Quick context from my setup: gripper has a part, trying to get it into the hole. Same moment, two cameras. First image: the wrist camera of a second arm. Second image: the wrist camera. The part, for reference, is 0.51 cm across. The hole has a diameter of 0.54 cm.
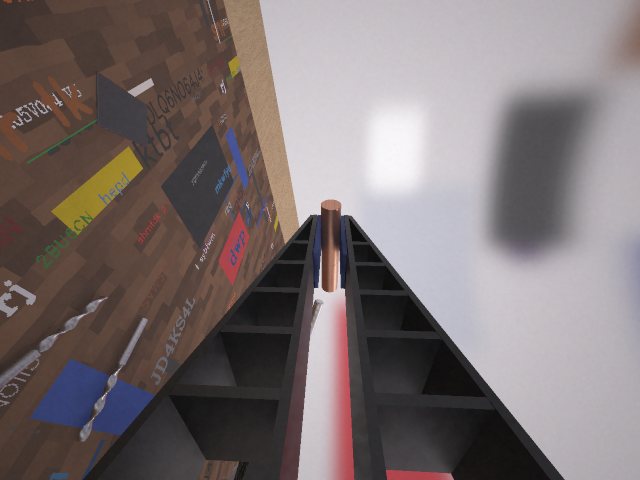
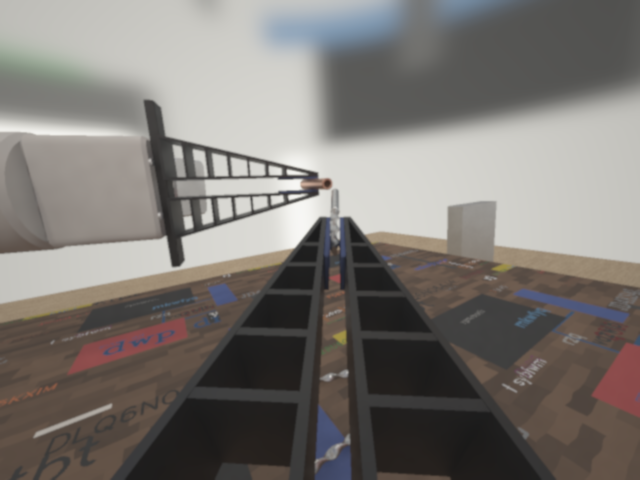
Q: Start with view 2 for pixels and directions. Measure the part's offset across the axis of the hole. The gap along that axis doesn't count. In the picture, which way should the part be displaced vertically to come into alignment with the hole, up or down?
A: Up
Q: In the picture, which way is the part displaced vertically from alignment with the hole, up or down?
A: Down
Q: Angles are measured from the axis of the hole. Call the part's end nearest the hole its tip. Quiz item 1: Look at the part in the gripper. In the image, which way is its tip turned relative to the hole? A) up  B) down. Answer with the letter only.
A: A
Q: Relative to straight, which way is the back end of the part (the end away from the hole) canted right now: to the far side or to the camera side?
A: Camera side
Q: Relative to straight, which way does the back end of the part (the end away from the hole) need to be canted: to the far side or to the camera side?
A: Far side
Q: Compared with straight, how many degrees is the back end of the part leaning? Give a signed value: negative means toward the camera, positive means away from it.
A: -26°
